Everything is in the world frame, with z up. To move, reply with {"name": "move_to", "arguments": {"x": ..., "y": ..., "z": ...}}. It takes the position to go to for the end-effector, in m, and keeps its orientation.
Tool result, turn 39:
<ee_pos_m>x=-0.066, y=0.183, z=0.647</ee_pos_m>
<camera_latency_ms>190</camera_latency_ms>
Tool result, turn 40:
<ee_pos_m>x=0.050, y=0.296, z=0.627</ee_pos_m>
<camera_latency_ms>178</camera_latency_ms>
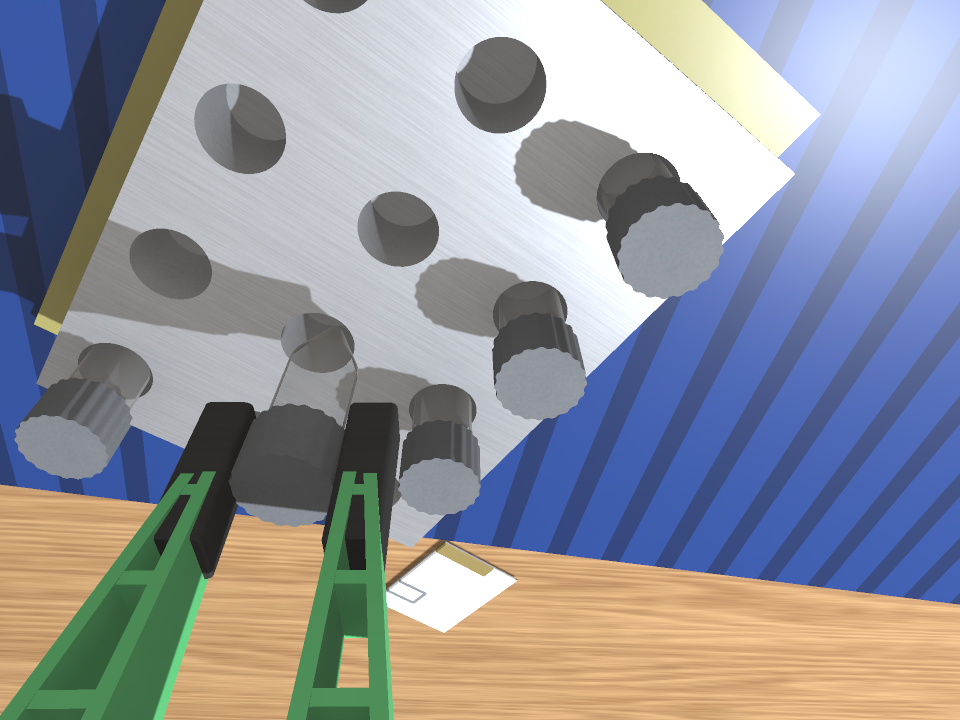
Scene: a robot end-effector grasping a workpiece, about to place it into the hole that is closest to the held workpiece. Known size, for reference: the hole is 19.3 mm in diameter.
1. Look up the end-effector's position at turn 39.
x=-0.066, y=0.183, z=0.647
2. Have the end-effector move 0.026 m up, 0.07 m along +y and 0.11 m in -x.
{"name": "move_to", "arguments": {"x": -0.060, "y": 0.366, "z": 0.653}}
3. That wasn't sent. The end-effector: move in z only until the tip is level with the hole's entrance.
{"name": "move_to", "arguments": {"x": 0.050, "y": 0.296, "z": 0.623}}
